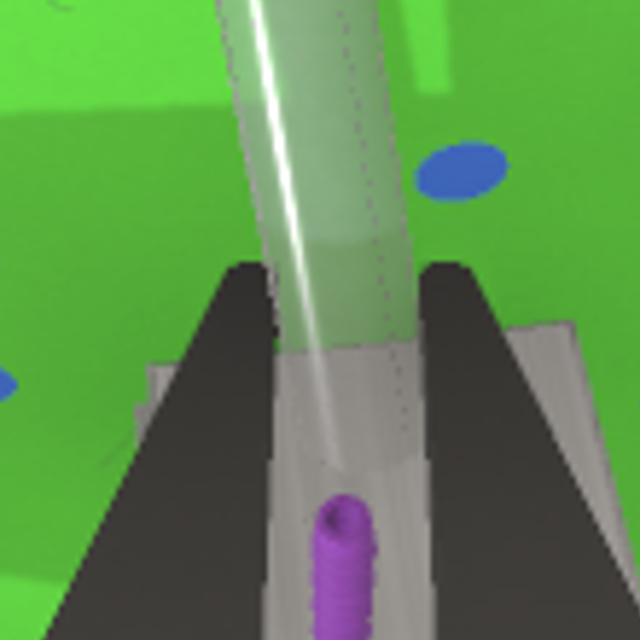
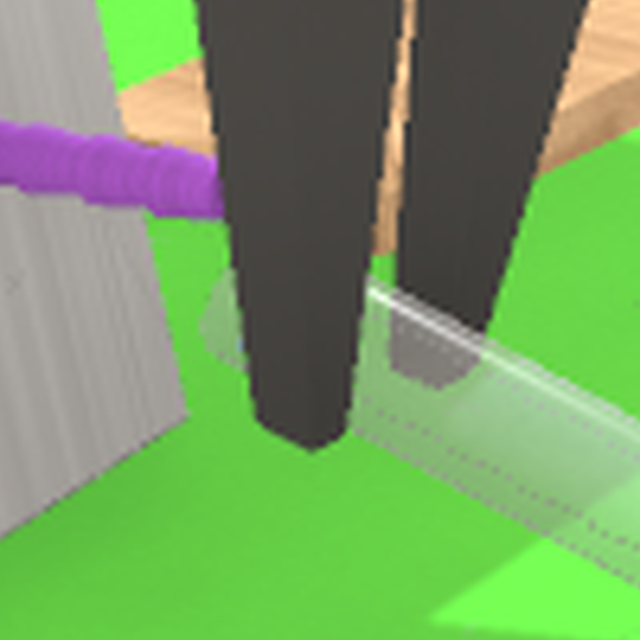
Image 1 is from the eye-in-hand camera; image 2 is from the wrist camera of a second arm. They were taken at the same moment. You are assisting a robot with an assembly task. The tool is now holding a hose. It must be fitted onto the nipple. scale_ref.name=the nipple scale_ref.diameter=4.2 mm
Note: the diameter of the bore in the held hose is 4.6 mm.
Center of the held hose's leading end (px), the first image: x=368, y=432
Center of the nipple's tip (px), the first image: x=344, y=518
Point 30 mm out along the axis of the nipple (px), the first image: x=349, y=228
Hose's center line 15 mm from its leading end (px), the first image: x=332, y=223
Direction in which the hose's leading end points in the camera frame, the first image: [0.14, 0.93, 0.34]
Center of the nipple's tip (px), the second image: x=229, y=192
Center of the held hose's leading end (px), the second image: x=242, y=288
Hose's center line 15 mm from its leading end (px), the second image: x=470, y=412
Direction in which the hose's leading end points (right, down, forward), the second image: [-0.88, -0.45, 0.16]
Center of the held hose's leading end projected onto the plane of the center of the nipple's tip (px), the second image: x=220, y=284
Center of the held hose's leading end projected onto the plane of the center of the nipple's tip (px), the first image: x=367, y=445
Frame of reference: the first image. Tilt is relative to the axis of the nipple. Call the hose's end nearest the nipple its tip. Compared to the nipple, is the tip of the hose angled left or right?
Right.
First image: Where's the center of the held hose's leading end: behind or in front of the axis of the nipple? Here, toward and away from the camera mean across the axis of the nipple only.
Behind
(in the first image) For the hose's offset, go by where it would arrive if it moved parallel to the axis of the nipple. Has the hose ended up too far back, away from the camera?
Yes
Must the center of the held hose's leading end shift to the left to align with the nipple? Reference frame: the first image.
Yes
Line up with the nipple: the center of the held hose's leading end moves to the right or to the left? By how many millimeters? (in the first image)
1.3 mm left
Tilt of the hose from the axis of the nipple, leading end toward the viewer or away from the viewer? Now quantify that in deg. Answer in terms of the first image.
23° toward
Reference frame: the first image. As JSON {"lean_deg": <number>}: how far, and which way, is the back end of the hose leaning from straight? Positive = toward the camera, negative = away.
{"lean_deg": -23}
